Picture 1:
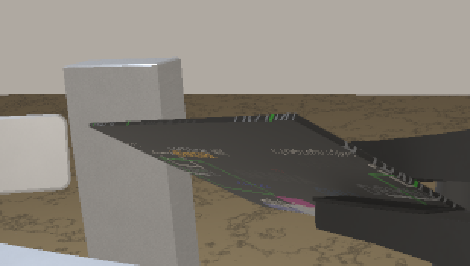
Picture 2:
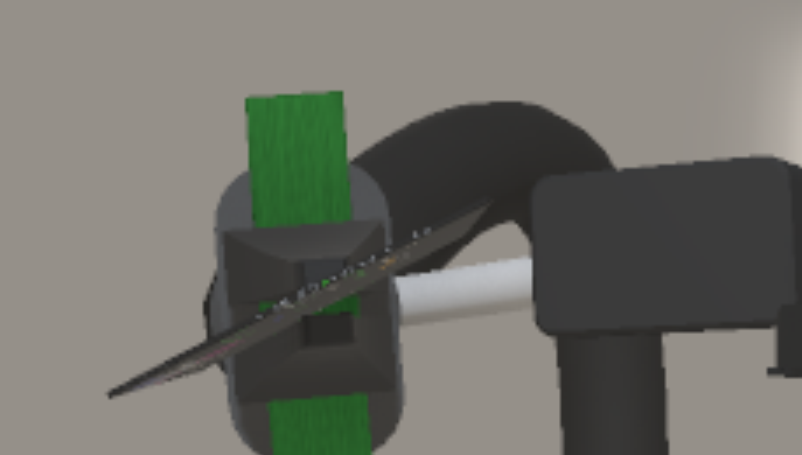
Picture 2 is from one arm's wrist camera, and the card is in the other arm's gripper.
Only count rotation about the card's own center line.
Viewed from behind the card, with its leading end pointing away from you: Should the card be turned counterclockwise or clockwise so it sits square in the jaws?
counterclockwise
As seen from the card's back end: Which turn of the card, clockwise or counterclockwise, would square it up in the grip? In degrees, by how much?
counterclockwise, 22°
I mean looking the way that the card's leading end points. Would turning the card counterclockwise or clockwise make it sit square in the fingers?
counterclockwise
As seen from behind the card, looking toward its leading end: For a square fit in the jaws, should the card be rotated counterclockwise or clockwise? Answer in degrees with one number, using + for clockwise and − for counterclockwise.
-22
